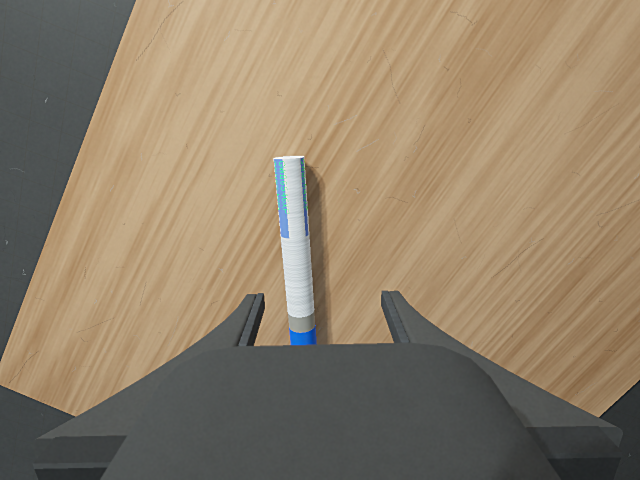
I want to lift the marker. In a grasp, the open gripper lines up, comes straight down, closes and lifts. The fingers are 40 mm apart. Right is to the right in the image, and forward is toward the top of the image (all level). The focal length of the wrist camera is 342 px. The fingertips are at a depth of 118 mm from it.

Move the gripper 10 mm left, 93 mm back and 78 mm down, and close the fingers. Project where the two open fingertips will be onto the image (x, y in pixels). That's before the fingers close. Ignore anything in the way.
(274, 370) and (336, 369)

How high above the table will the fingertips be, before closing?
7 mm

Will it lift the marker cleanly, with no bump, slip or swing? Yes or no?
Yes
